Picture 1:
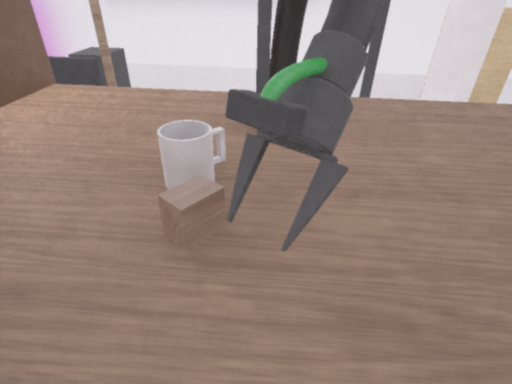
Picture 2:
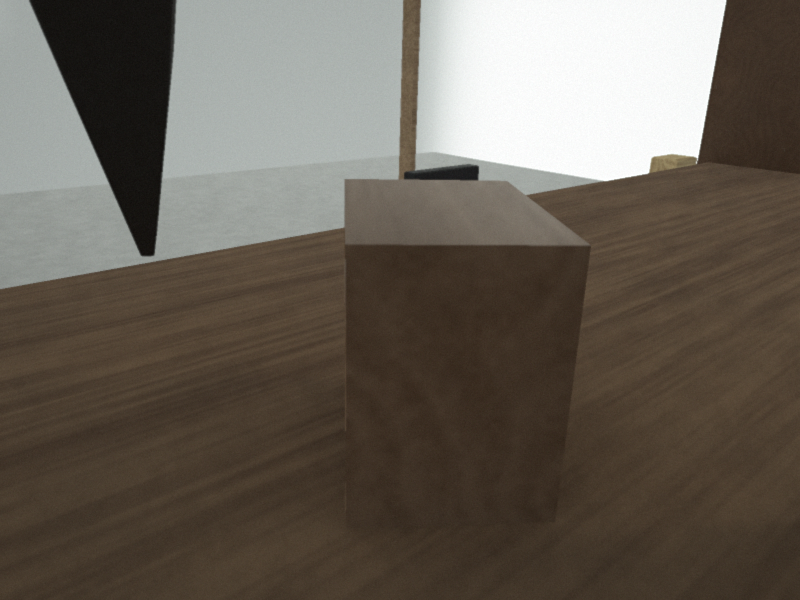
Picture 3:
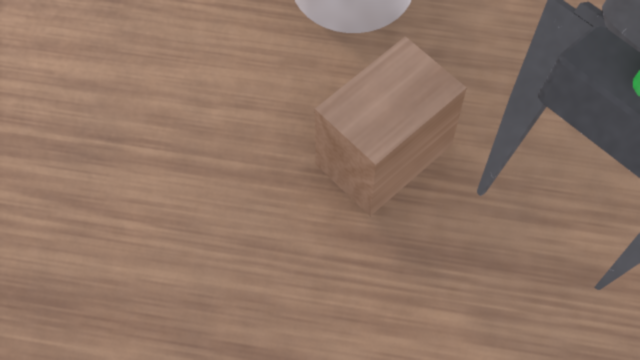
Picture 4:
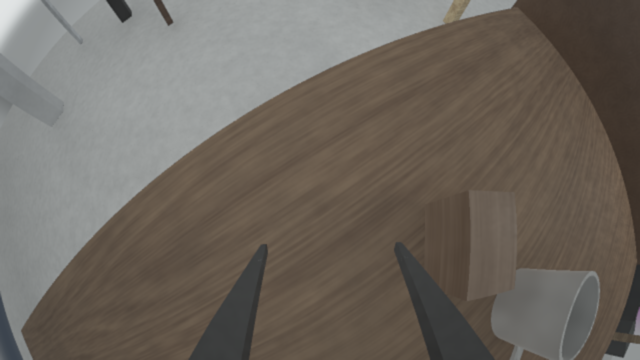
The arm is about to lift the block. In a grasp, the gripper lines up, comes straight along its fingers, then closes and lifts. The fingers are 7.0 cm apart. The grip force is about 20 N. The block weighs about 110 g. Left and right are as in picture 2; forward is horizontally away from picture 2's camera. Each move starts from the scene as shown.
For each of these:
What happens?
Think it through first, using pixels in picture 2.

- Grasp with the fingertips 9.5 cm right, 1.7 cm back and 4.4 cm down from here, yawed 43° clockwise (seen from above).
Open fingertips: [287, 424] and [552, 540]
Their height above the table: 0.7 cm
Way in: clear.
The fingers overlap it by 2.6 cm from their tips.
They meet a corner or a slope.
That's too steep for friction to hold.
Answer: It slips out as the fingers close.

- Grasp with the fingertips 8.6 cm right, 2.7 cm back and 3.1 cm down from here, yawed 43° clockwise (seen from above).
Open fingertips: [239, 395] and [521, 517]
Their height above the table: 2.0 cm
Way in: clear.
The fingers overlap it by 0.6 cm from their tips.
They meet a corner or a slope.
That's too steep for friction to hold.
Answer: It slips out as the fingers close.

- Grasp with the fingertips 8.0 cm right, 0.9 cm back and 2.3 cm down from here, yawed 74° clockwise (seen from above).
Open fingertips: [296, 315] and [404, 453]
Their height above the table: 2.8 cm
Way in: clear.
The fingers overlap it by 1.0 cm from their tips.
They meet a corner or a slope.
That's too steep for friction to hold.
Answer: It slips out as the fingers close.

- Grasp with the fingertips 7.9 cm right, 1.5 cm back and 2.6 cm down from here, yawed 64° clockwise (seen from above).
Open fingertips: [268, 335] and [428, 474]
Their height above the table: 2.6 cm
Way in: clear.
The fingers overlap it by 0.8 cm from their tips.
They meet a corner or a slope.
That's too steep for friction to hold.
Answer: It slips out as the fingers close.

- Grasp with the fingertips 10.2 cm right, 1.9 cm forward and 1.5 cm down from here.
Open fingertips: [294, 298] and [564, 293]
Their height above the table: 3.6 cm
Way in: clear.
The fingers overlap it by 3.6 cm from their tips.
Width at the pads: 4.5 cm
Once gripped, the pads press on it head-on.
Weight: about 110 g
Center of mass: [437, 330]
The pads can hold that.
Answer: It's held firmly, and lifts cleanly.
